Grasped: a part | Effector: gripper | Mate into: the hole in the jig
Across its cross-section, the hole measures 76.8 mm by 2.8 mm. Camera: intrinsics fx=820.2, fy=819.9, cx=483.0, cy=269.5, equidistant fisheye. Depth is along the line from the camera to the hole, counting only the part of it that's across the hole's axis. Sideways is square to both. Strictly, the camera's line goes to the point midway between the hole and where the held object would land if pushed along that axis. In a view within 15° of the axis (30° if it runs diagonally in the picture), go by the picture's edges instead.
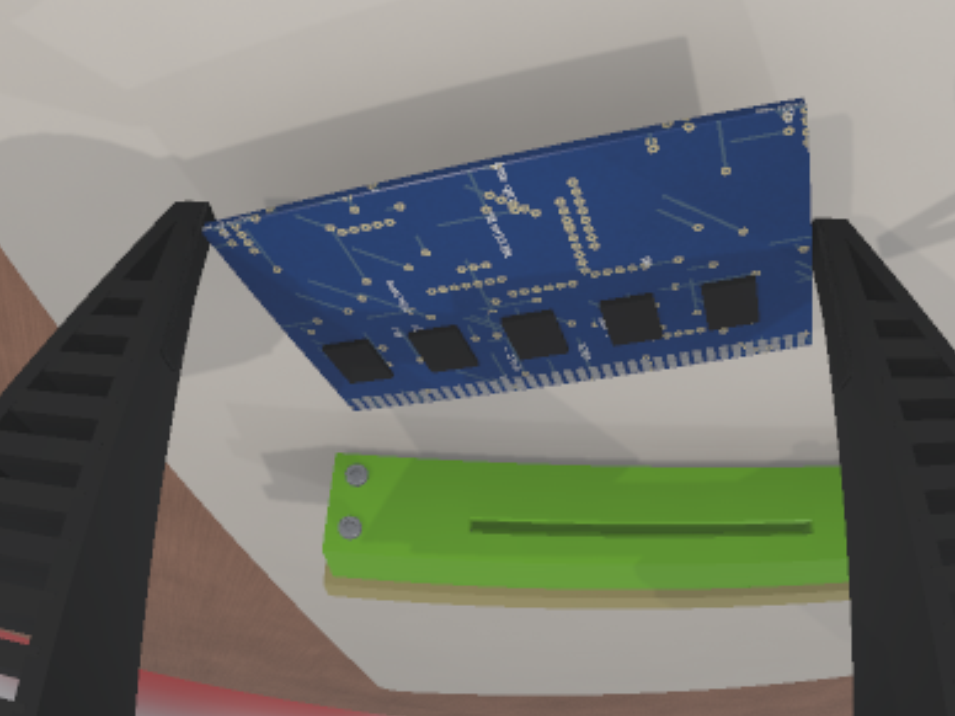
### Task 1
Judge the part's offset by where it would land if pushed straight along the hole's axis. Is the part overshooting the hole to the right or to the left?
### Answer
left
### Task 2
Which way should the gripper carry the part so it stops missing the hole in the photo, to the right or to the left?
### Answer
It should carry it to the right.
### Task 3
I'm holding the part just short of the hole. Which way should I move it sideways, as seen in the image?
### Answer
Right.
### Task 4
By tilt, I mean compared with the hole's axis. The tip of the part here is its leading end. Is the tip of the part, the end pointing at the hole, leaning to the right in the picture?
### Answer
Yes
